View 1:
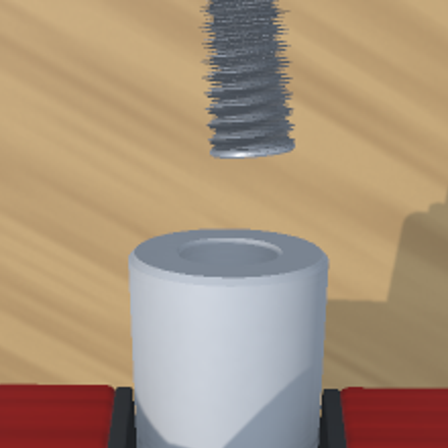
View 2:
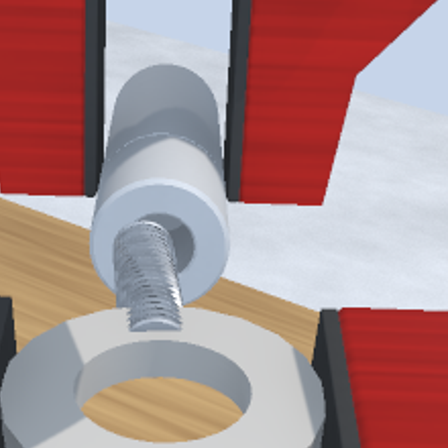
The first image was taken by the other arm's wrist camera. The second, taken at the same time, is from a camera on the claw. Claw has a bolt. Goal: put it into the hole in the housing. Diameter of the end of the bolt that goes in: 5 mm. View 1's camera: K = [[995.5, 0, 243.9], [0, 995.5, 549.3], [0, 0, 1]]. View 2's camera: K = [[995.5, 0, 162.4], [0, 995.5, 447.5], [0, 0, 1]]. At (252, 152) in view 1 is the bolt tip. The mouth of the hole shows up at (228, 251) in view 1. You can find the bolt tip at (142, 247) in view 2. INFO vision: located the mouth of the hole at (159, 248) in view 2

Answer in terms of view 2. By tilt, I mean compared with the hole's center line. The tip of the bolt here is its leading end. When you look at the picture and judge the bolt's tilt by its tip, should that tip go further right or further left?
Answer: The tip should go further right.
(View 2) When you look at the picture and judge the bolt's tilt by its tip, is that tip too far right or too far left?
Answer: The tip is too far left.
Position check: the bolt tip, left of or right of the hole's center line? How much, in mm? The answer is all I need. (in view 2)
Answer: 1.4 mm left
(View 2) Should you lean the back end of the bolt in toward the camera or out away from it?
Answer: toward
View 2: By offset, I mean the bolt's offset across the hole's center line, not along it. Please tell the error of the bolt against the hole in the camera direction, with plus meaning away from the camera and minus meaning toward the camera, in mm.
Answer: -2.8 mm
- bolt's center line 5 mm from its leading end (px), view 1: (245, 53)
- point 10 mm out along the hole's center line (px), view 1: (229, 72)
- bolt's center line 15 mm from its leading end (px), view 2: (154, 347)
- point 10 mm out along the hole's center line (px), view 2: (156, 300)
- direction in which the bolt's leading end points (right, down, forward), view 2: [-0.07, -0.62, 0.78]
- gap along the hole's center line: 6.2 mm
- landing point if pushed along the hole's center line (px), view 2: (145, 216)
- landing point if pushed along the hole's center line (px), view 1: (250, 263)
